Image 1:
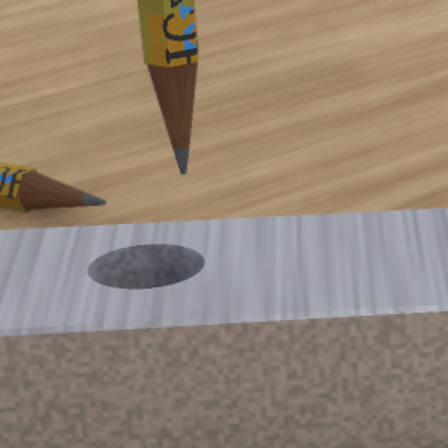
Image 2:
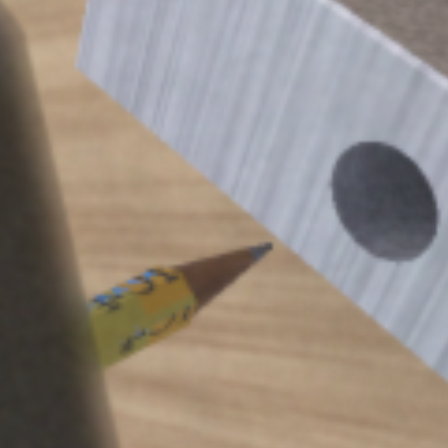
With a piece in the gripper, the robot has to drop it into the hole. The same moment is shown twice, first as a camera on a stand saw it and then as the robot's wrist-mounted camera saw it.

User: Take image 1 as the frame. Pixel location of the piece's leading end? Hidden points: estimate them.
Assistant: [183, 173]
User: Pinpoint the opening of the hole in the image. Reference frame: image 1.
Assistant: [146, 265]
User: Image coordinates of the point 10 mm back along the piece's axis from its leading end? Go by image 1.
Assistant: [176, 100]
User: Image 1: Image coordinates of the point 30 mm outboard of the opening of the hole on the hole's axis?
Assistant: [121, 44]
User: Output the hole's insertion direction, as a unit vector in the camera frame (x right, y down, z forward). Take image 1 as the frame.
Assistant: [0.00, 0.89, 0.46]
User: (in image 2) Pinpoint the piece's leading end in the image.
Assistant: [271, 245]
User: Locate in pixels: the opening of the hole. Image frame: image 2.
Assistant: [382, 202]
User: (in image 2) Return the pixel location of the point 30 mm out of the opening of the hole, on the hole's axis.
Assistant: [192, 300]
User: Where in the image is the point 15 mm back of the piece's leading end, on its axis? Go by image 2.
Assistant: [178, 293]
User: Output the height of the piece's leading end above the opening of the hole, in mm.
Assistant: 10.3
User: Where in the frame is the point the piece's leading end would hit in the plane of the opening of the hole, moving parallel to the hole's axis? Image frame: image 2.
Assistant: [331, 214]
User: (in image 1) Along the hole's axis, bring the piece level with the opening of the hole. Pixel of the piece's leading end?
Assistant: [190, 245]
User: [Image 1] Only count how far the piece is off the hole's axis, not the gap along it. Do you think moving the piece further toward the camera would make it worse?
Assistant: No
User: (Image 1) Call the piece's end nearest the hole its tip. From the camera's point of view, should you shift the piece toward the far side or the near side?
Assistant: The near side
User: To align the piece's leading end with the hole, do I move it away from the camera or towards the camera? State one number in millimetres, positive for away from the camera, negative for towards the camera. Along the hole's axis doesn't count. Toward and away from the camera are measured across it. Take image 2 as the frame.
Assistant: -8.4
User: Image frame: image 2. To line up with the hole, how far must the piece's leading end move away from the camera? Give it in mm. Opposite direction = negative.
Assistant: -8.4
